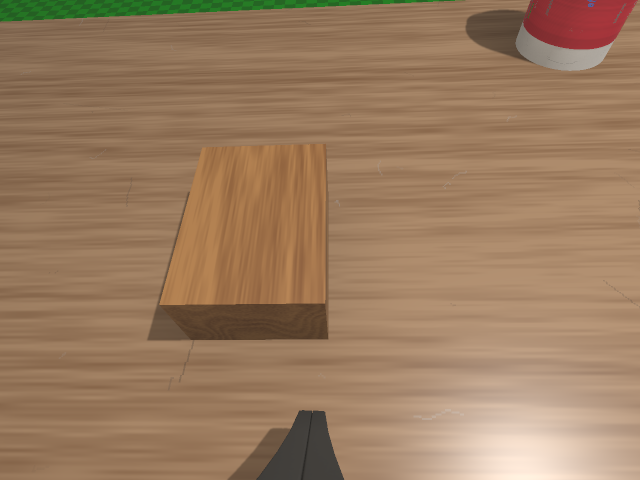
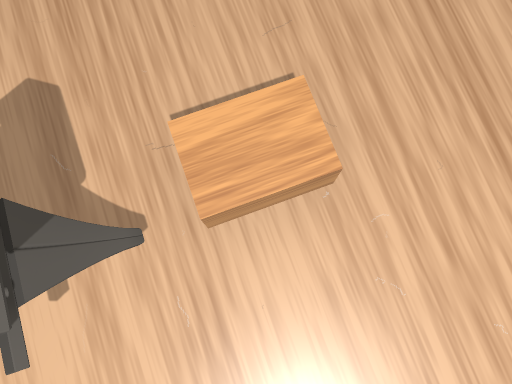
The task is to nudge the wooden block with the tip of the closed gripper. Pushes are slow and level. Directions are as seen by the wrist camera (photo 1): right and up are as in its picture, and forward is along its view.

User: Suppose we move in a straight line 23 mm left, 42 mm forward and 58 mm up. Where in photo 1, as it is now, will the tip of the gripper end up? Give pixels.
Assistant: (261, 237)

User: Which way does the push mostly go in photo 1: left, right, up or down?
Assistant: up

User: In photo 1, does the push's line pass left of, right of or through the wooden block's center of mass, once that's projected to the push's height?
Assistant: Through it

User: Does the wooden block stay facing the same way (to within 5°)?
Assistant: Yes

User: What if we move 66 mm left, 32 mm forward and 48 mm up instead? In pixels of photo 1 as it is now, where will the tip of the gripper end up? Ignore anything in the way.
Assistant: (150, 261)

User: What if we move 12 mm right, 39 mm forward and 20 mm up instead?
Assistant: (341, 326)
